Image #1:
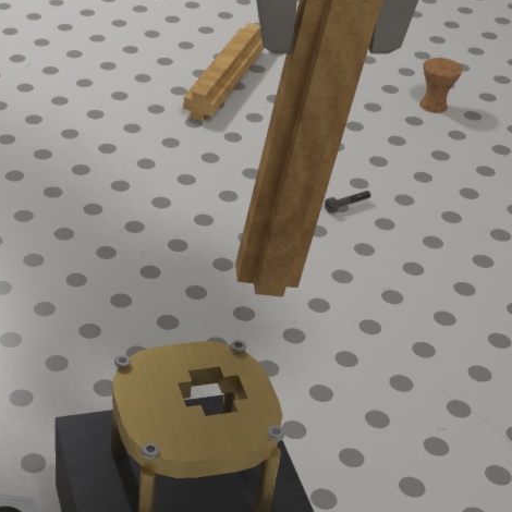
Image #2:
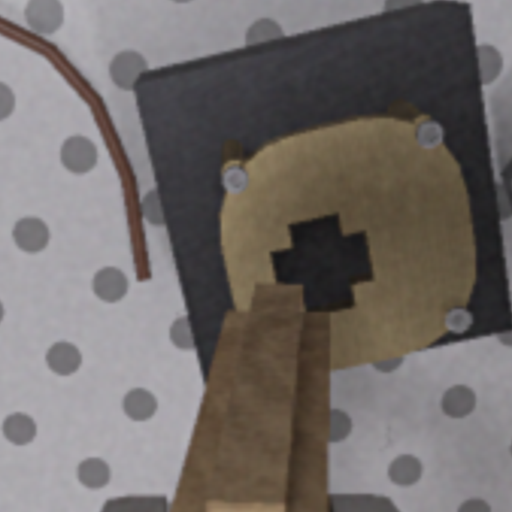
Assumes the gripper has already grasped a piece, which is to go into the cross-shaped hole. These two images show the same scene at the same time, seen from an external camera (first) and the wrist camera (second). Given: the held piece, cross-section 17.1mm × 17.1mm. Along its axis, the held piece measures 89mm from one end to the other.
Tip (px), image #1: (265, 277)
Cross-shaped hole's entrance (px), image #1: (212, 390)
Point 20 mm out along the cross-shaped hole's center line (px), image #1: (218, 343)
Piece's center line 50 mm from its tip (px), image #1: (306, 125)
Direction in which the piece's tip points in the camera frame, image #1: [-0.10, 0.77, 0.63]
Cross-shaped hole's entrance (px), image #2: (322, 266)
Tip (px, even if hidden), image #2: (278, 333)
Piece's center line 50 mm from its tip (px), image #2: (262, 441)
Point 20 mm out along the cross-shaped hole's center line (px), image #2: (331, 290)
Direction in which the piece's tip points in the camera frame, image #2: [0.11, -0.40, 0.91]
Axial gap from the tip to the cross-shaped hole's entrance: 44.9 mm
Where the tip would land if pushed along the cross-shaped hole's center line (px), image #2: (266, 272)
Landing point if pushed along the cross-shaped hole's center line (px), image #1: (248, 389)
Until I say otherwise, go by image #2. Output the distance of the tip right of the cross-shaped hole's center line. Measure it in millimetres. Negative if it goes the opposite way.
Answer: -11.1
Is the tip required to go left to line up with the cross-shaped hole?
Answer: No
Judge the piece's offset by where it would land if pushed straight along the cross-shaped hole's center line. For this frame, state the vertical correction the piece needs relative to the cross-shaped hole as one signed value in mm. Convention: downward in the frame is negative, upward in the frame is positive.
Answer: +1.3 mm
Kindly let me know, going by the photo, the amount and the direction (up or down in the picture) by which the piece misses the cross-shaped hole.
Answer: Down, 1.3 mm
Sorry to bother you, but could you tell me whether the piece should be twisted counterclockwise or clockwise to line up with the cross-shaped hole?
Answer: Counterclockwise
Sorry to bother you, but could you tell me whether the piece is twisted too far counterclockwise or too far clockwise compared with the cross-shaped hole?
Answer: Clockwise
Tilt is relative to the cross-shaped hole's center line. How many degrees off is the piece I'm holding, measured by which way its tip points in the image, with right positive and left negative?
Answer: 5°
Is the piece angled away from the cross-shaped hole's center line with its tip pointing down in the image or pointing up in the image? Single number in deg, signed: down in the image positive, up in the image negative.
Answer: -1
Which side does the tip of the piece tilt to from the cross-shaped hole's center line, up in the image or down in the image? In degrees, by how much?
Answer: Up, 1°
